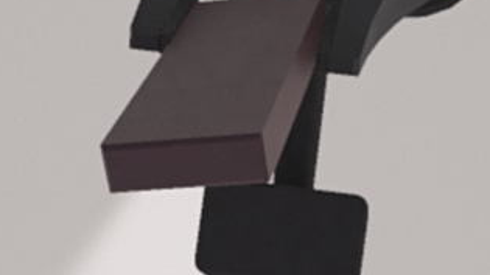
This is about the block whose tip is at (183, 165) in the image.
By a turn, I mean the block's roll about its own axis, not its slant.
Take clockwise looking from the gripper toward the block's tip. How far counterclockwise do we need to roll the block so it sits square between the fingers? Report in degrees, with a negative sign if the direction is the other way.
13
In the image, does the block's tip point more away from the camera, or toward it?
toward
